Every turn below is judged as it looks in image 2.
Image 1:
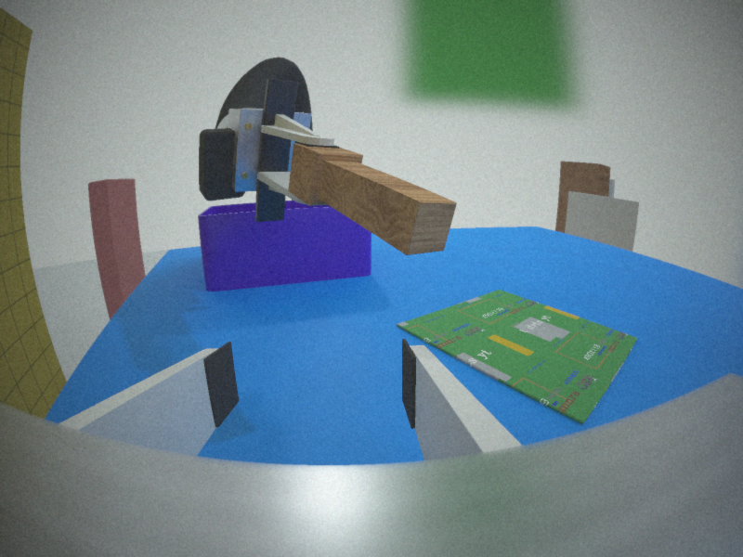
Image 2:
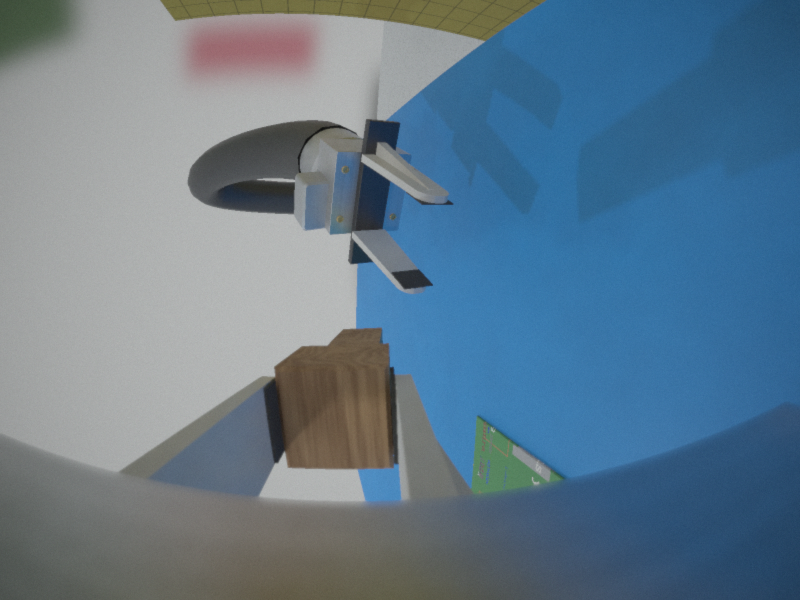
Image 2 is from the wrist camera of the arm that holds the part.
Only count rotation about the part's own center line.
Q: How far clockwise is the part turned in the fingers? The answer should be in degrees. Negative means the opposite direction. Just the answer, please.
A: -1

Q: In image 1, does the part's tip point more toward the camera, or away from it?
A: toward
